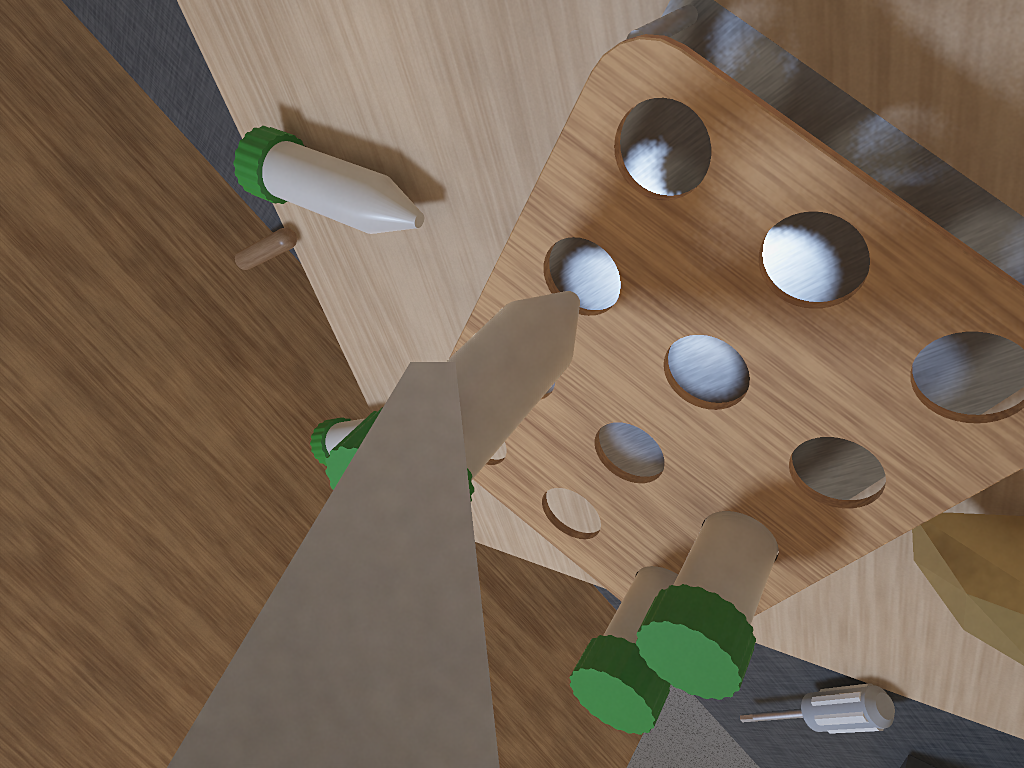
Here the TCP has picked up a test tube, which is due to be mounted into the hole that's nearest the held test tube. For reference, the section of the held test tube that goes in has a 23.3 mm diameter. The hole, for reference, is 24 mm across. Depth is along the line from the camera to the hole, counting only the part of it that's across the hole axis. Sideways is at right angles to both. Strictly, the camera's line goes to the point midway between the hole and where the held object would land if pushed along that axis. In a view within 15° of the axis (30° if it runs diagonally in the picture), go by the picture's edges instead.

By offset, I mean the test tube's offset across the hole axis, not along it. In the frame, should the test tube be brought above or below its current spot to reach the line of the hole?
Above
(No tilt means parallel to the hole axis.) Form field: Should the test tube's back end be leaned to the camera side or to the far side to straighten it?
The back end should be leaned 3° to the camera side.
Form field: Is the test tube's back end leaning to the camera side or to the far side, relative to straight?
The back end leans 3° to the far side.
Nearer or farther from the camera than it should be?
farther
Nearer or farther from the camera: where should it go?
nearer
